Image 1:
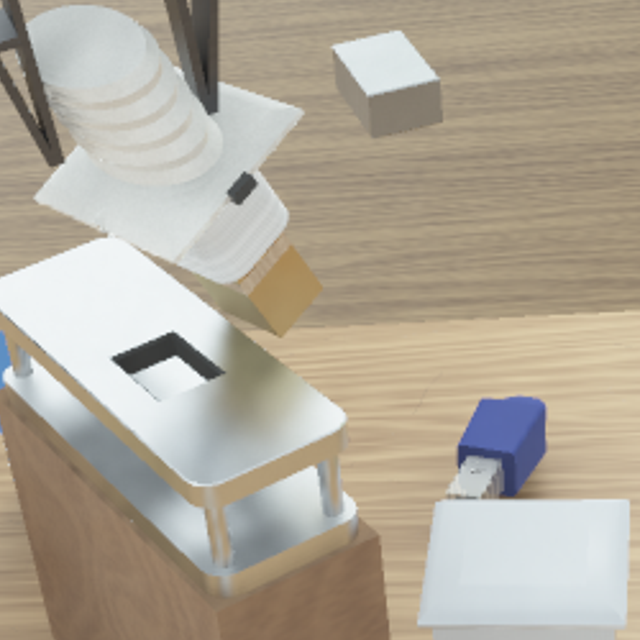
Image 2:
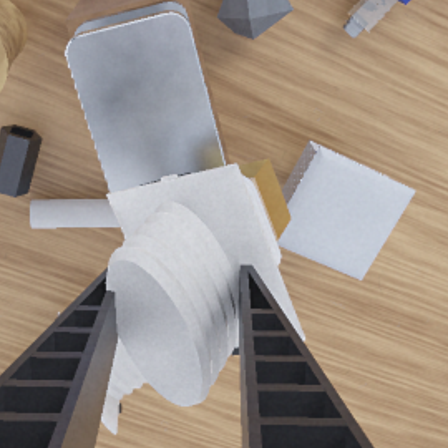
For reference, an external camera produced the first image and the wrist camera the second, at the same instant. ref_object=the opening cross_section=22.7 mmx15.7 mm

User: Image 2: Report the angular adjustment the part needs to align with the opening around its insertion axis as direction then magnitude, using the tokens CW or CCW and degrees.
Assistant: CW 7.9
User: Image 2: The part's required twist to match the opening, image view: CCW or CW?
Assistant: CW
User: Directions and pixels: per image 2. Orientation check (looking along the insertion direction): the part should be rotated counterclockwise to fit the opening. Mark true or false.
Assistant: False
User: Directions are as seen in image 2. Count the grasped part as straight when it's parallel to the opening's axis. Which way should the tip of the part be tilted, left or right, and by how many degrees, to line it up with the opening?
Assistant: Left, 25.9 degrees
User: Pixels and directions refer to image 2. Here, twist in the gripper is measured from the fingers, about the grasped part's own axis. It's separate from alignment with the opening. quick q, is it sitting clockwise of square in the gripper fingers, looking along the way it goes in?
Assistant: no
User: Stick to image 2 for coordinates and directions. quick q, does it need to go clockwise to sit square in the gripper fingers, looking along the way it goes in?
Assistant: yes
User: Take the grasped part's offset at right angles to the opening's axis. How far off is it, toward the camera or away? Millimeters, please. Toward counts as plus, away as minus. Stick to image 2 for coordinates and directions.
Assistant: +3 mm
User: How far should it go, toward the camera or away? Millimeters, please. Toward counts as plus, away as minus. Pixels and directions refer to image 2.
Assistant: -3 mm
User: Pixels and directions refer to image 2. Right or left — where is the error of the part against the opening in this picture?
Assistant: Right
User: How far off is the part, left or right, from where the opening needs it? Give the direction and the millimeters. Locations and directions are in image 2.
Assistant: 30 mm right
